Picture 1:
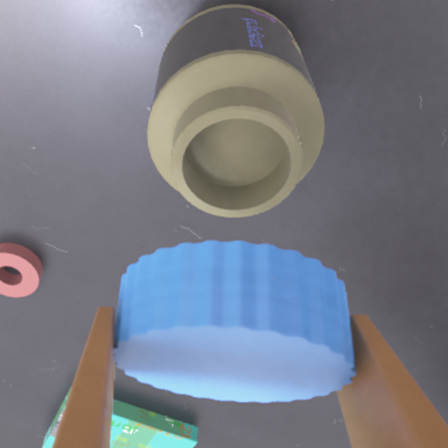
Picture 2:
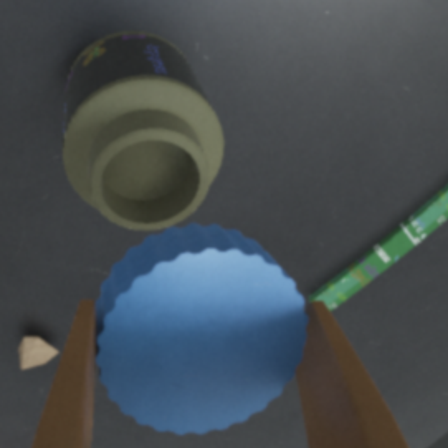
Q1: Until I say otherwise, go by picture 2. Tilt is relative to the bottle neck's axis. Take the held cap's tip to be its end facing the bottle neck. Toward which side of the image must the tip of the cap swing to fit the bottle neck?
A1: Right
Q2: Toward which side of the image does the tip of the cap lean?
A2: Left
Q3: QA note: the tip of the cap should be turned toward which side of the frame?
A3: Right
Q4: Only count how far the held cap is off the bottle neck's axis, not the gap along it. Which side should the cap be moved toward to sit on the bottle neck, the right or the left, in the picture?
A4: left
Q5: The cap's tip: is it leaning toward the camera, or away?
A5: away
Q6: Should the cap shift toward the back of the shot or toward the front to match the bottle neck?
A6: Toward the front
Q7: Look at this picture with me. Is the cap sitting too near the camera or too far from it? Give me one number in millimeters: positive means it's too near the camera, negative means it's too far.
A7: -1.8 mm
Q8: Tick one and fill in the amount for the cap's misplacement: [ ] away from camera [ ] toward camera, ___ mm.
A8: Away from camera, 1.8 mm
